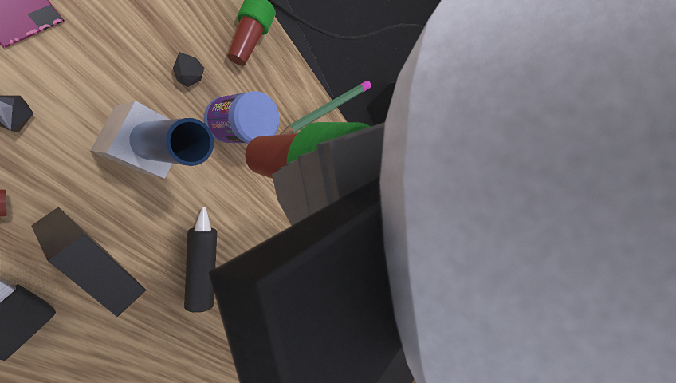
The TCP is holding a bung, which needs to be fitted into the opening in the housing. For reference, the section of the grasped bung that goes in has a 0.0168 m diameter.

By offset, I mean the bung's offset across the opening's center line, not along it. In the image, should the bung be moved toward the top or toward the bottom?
Top
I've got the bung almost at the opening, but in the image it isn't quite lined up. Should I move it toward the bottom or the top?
top
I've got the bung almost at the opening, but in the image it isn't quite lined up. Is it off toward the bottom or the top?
bottom
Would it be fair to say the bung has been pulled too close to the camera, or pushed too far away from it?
pushed
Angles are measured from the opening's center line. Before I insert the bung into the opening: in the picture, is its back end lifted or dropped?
Dropped
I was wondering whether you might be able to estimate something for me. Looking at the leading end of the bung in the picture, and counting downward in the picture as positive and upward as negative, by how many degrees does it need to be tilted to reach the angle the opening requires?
+2.0°
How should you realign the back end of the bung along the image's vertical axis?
Tilt it up
